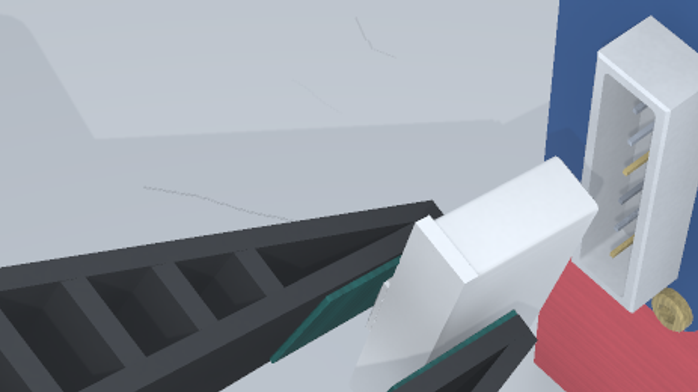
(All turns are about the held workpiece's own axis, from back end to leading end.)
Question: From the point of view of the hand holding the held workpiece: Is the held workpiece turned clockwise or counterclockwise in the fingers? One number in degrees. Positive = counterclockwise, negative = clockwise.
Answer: 9
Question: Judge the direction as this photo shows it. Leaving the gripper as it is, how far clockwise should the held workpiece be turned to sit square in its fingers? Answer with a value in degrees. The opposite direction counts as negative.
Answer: 9
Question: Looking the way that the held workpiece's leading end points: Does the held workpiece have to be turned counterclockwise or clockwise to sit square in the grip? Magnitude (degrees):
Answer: 9° clockwise
